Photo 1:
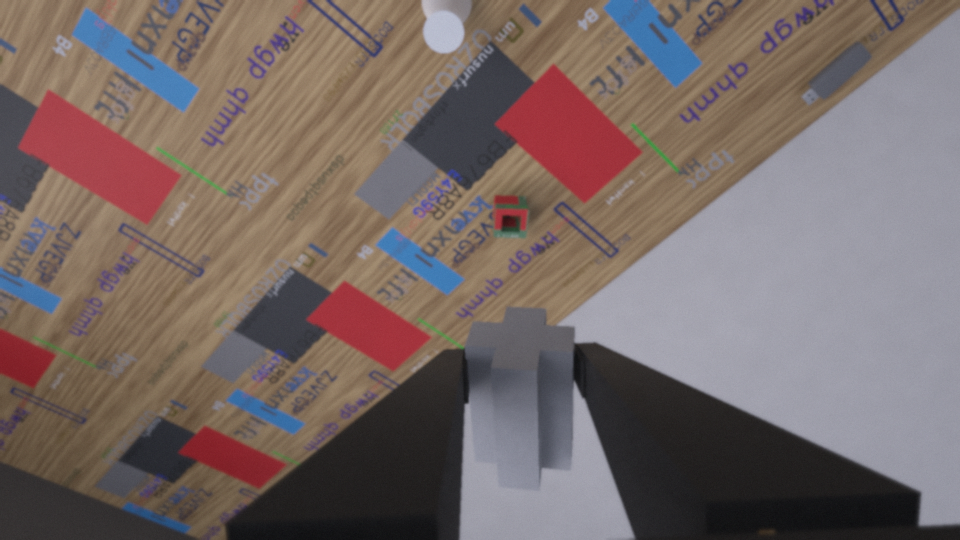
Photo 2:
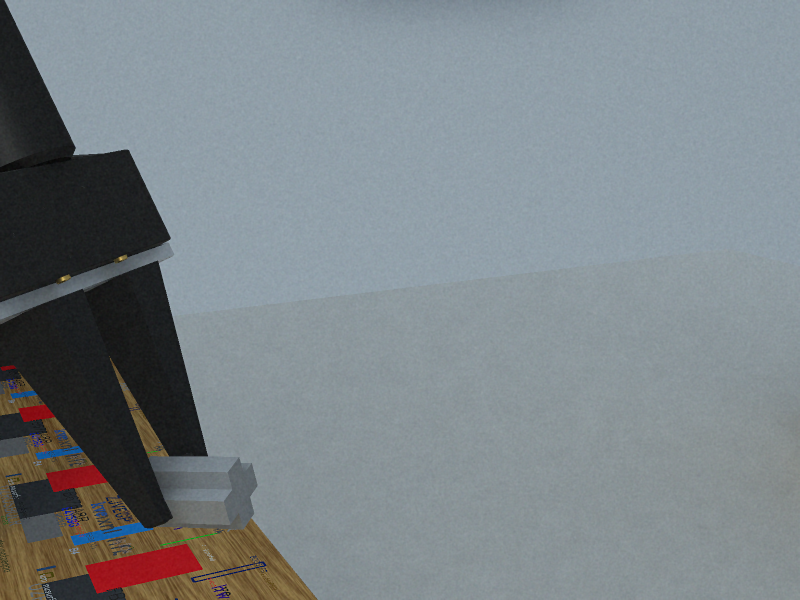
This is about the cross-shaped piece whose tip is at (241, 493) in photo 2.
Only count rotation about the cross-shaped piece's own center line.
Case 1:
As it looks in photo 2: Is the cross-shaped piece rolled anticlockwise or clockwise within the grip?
Anticlockwise
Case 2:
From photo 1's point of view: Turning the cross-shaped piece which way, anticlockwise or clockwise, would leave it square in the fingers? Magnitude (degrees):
Anticlockwise, 11°
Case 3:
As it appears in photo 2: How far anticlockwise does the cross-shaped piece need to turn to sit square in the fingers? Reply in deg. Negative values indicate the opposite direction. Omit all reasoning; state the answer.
-11
